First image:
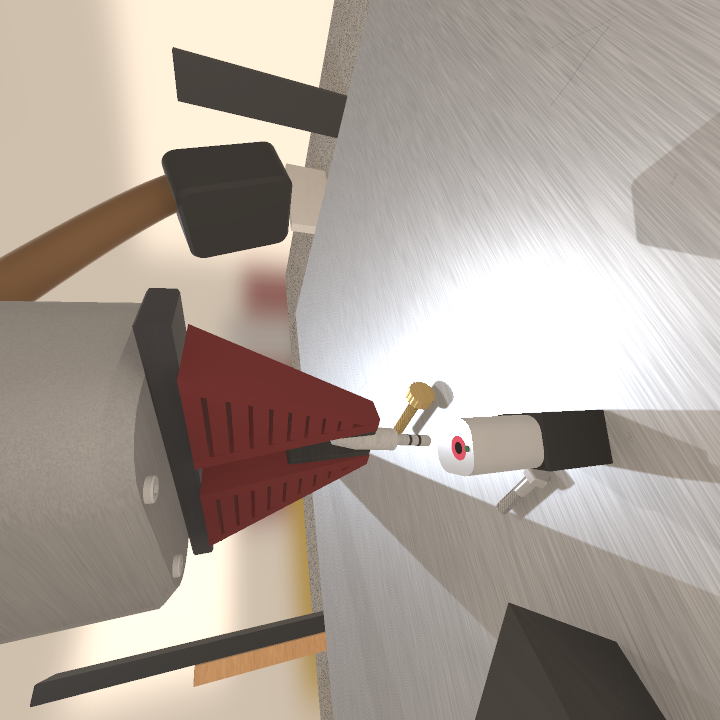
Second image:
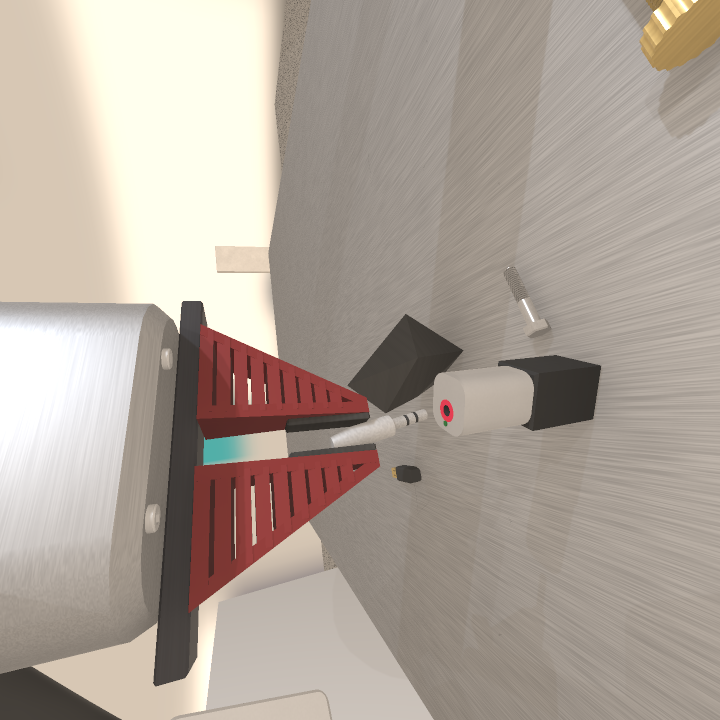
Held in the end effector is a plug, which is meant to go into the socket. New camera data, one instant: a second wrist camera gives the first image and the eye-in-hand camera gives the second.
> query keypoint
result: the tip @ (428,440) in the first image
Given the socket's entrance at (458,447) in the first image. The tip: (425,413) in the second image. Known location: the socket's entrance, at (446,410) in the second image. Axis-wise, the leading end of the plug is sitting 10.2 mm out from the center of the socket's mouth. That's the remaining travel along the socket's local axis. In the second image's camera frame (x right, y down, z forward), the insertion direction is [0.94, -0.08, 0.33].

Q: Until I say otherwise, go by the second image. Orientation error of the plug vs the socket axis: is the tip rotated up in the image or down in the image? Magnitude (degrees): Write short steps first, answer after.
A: Tip at (425,413)
30 mm back along its center line: (344,440)
If it were straight, that would be at (340,426)
The difference has a component of 14.2 px down in the image
At about 3.37 px/mm, that's 14.2 / 3.37 = 4.2 mm
Its back end leans asin(4.2 / 30) = 8° that way, so its tip points up in the image
So: up, 8 degrees
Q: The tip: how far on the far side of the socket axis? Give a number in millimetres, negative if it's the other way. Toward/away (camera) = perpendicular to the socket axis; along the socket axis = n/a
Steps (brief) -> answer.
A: The second image: tip at (425,413), socket at (446,410)
The first image: tip at (428,440), socket at (458,447)
Let g be the gap along the axis, d the offset away from the second image's camera, and s the offset downward in the second image
s ≈ -0.1 mm
In the second image it looks 6.9 mm out along the axis: 0.84 g + 0.54 d = 6.9
In the first image it looks -3.1 mm across the axis (down is positive): 0.95 d - 0.33 s = -3.1
Solving: g = 10.3 mm, d = -3.3 mm
So: -3.3
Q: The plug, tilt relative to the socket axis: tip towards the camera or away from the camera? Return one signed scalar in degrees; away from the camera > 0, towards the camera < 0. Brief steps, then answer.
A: Tip at (425,413)
30 mm back along its center line: (344,440)
If it were straight, that would be at (340,426)
The difference has a component of 1.2 px towards the camera
At about 0.88 px/mm, that's 1.2 / 0.88 = 1.4 mm
Its back end leans asin(1.4 / 30) = 3° that way, so its tip points away from the camera
So: 3
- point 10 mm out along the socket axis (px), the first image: (432,450)
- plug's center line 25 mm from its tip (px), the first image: (361,437)
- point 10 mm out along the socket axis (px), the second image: (421,414)
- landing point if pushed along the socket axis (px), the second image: (451,409)
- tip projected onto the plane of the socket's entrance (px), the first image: (455,438)
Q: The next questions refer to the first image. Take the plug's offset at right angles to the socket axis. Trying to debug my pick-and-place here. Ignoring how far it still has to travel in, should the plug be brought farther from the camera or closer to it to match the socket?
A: Closer
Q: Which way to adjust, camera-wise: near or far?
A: Near.
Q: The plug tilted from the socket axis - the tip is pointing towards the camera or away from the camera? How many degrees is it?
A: away, 7 degrees
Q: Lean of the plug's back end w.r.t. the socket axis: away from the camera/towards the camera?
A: towards
